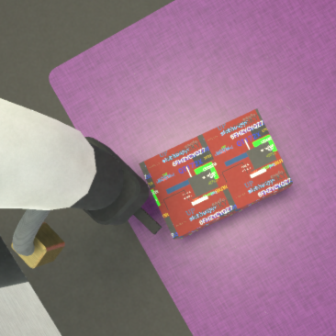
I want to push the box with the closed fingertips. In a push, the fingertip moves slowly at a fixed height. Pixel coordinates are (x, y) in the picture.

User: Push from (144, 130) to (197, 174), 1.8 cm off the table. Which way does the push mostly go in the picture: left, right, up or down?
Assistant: right

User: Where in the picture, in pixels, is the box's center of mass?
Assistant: (217, 176)

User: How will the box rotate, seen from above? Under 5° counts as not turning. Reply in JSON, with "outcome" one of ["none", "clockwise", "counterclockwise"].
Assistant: {"outcome": "counterclockwise"}
